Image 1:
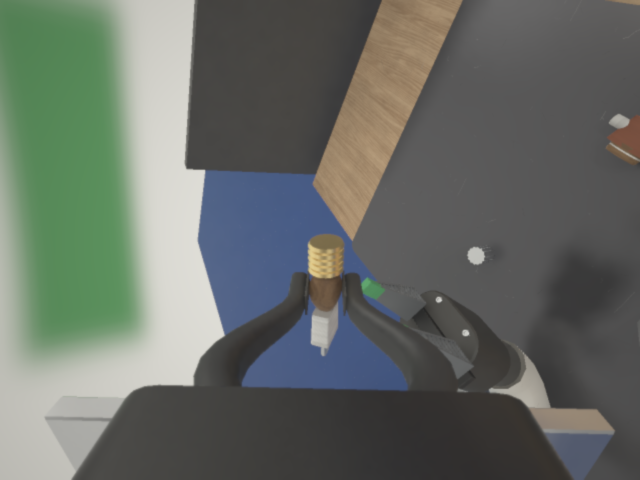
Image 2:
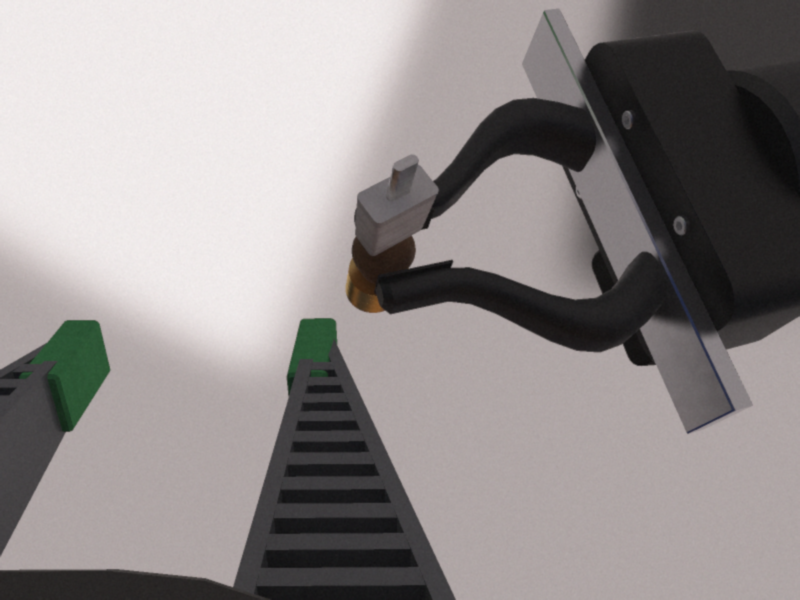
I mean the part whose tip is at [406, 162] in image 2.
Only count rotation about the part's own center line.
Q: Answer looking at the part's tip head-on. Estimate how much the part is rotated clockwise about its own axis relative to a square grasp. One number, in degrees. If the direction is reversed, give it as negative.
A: -18
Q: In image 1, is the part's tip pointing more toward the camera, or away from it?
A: Away
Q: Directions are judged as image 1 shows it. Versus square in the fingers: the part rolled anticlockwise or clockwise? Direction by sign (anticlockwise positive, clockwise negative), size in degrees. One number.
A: -18
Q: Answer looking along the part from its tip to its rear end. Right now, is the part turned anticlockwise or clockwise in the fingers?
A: Anticlockwise
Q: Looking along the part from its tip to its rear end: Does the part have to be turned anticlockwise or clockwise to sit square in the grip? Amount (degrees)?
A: 18° clockwise
